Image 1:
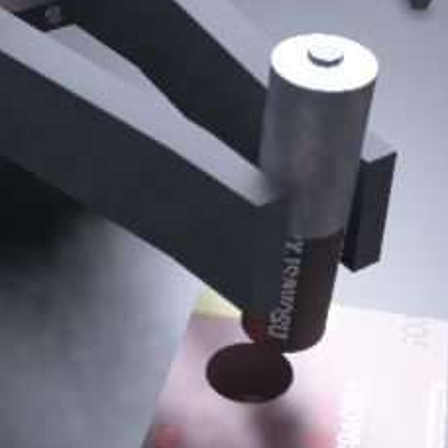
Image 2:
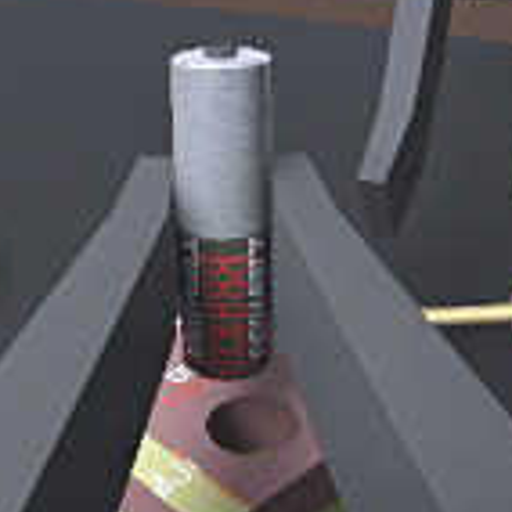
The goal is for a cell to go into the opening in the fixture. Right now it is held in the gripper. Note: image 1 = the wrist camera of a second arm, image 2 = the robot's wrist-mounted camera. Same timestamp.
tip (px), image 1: (282, 323)
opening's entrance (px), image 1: (249, 372)
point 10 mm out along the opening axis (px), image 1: (251, 329)
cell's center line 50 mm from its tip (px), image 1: (324, 59)
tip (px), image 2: (227, 358)
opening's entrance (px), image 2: (253, 424)
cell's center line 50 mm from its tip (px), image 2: (220, 56)
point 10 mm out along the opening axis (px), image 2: (253, 379)
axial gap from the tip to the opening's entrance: 11.8 mm
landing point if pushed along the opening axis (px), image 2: (228, 411)
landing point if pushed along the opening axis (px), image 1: (279, 374)
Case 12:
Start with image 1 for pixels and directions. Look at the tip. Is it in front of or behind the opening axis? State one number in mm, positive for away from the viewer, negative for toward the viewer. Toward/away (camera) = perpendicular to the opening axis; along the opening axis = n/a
-0.1
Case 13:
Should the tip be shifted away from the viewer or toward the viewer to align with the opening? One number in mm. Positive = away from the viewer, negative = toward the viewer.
0.1
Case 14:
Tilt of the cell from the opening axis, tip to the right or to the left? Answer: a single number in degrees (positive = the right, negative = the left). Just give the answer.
-3
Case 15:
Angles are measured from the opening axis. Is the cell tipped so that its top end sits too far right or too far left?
right
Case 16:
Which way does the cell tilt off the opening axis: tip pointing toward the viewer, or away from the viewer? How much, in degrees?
away, 4°
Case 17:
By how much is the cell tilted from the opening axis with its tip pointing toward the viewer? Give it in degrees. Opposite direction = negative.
-4
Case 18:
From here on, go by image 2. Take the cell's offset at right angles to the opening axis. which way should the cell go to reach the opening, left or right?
right
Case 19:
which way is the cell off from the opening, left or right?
left
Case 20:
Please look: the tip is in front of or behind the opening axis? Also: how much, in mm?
behind, 3.3 mm
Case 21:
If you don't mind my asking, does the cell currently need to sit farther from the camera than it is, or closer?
closer
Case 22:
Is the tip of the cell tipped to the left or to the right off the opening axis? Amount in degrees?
0°
